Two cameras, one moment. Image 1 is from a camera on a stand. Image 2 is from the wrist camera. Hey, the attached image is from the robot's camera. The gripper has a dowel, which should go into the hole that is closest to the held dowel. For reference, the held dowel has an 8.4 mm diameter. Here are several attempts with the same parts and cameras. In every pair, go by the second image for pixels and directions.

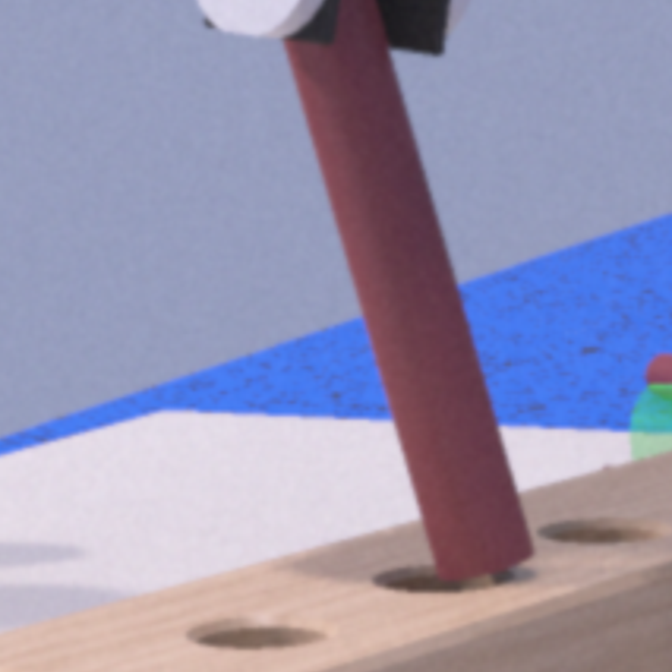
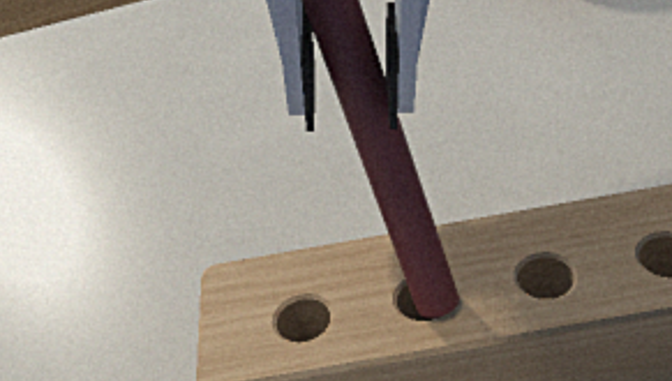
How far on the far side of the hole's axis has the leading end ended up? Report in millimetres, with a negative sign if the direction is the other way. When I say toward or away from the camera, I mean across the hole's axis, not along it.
-2.7
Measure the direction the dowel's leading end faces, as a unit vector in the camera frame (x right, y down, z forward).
[0.30, 0.81, 0.51]

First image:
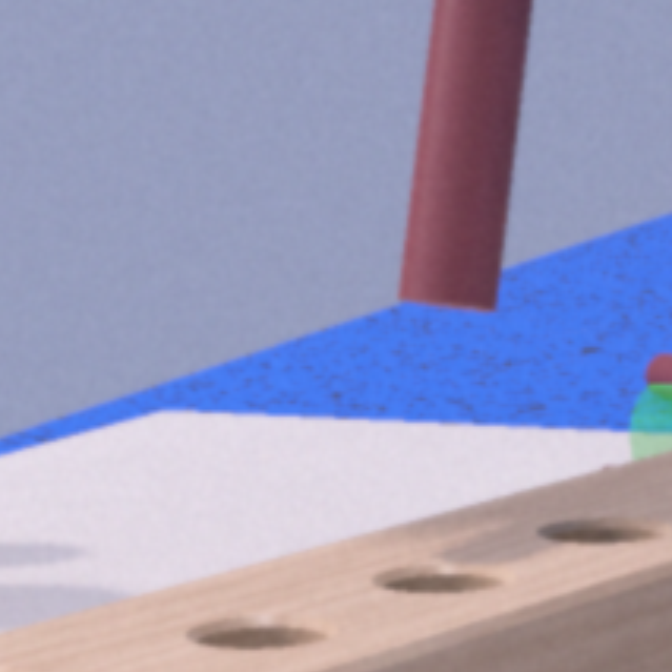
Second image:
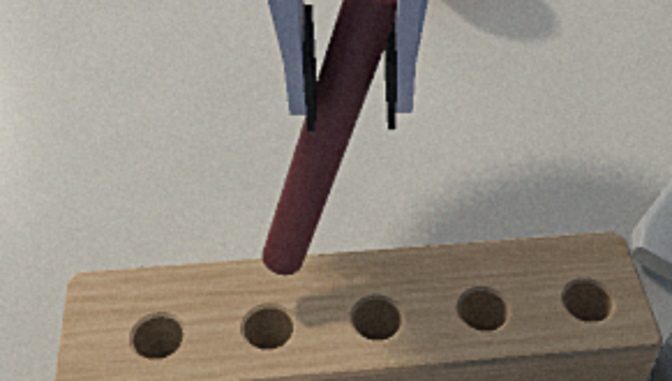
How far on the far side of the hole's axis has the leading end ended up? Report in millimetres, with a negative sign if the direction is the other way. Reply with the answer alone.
0.9
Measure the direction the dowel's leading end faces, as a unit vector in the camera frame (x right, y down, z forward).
[-0.26, 0.65, 0.72]

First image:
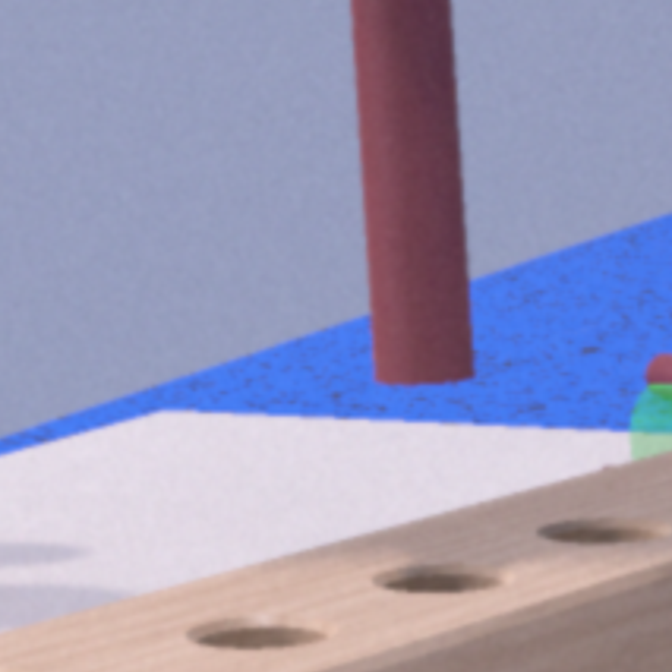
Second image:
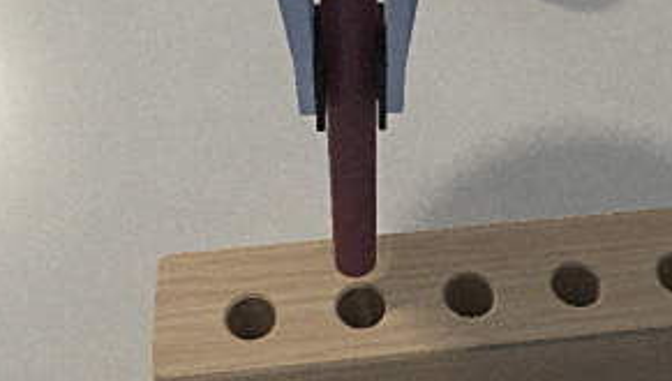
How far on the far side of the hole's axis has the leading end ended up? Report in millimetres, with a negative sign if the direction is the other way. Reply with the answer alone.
-0.3
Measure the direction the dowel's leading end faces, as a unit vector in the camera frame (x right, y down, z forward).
[0.01, 0.66, 0.75]

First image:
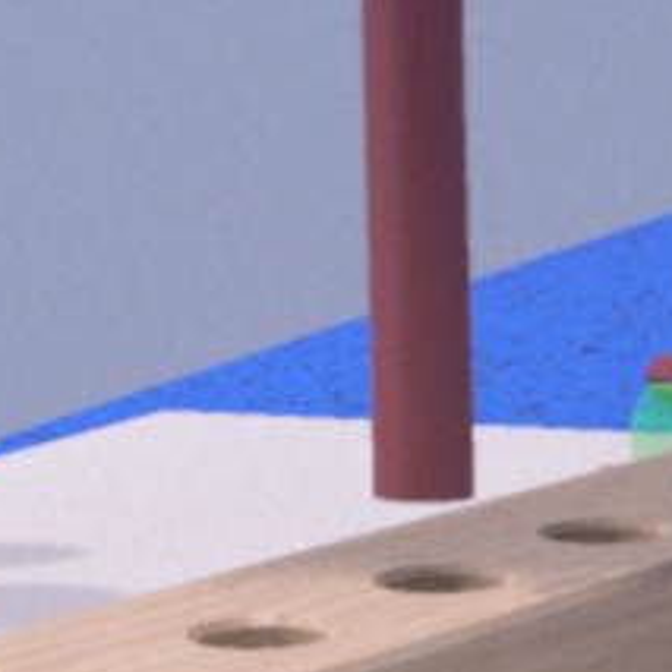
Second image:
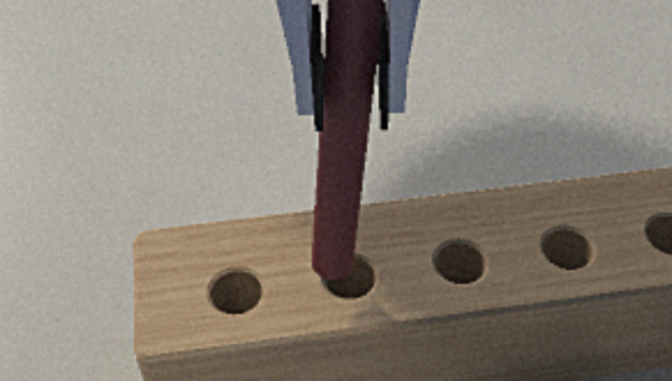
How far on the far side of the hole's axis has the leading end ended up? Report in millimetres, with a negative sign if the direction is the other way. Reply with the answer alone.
-2.1
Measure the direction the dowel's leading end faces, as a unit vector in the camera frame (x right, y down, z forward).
[-0.08, 0.67, 0.74]

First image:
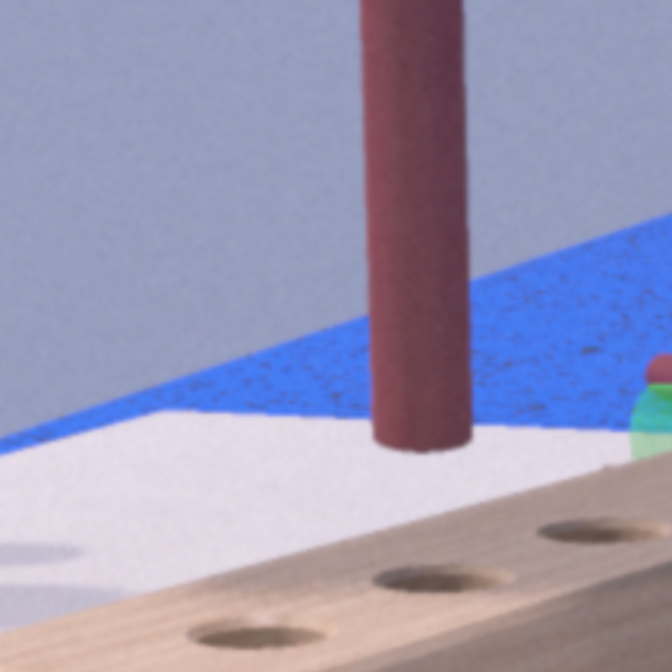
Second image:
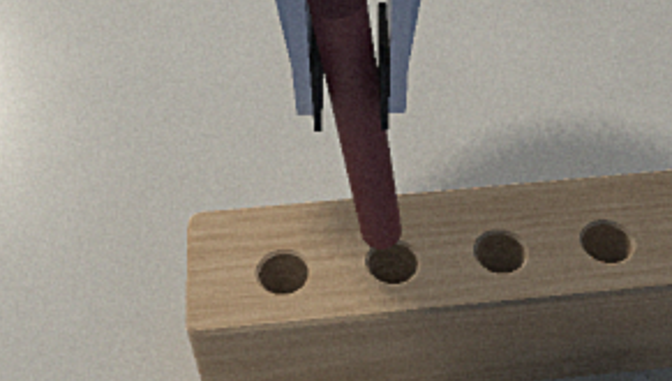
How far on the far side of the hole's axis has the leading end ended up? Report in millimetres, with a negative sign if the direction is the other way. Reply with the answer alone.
-1.3
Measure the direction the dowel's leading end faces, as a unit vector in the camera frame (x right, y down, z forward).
[0.11, 0.54, 0.83]
